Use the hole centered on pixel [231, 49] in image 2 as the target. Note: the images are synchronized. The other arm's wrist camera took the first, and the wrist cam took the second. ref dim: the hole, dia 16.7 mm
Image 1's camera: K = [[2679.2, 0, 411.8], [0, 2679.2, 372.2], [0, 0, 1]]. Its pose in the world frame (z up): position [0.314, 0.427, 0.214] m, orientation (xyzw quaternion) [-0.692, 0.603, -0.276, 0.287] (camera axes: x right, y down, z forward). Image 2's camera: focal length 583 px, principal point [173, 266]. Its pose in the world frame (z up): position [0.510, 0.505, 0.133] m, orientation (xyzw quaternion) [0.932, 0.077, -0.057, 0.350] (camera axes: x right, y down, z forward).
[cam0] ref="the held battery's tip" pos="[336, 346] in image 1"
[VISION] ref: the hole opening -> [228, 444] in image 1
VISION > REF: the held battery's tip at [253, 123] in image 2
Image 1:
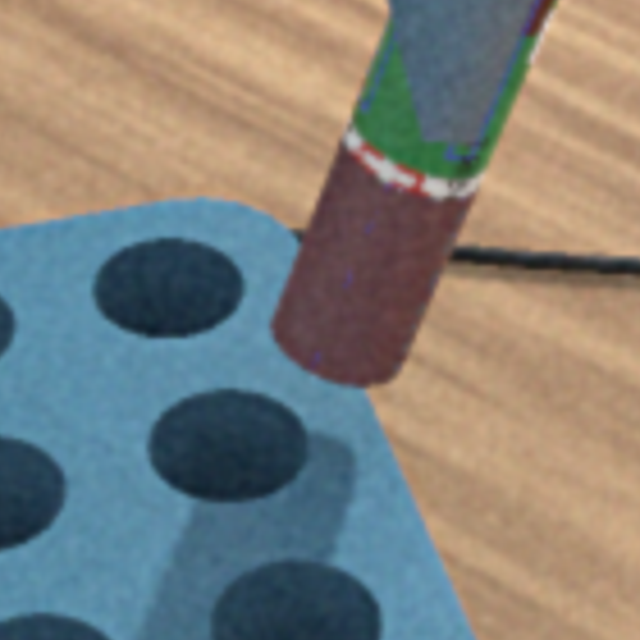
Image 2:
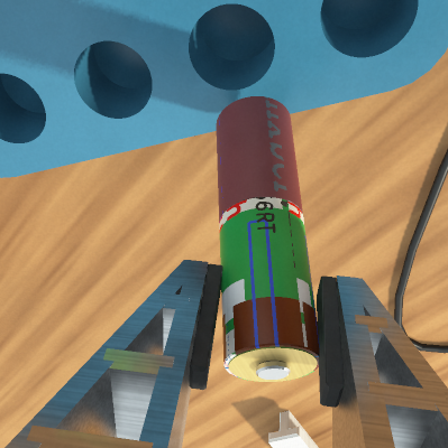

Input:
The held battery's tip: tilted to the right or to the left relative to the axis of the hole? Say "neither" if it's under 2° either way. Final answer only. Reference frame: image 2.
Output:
left
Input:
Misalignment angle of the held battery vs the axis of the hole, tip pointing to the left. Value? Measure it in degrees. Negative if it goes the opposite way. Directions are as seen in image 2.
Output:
9.4
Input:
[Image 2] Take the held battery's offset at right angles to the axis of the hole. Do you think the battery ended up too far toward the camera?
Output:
No
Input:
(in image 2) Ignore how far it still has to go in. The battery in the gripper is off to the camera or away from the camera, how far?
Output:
Away from the camera, 10.2 mm.
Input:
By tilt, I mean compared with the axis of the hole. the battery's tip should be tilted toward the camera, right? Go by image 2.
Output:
no
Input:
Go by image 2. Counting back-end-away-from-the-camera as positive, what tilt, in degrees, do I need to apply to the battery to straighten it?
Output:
-16.6 degrees
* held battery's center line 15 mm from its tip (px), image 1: [383, 228]
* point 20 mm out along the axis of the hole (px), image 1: [226, 299]
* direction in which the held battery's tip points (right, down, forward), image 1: [-0.33, 0.77, 0.54]
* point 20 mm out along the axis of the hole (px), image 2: [221, 92]
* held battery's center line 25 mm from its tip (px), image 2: [261, 228]
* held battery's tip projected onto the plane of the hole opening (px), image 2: [255, 103]
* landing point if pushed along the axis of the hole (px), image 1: [334, 410]
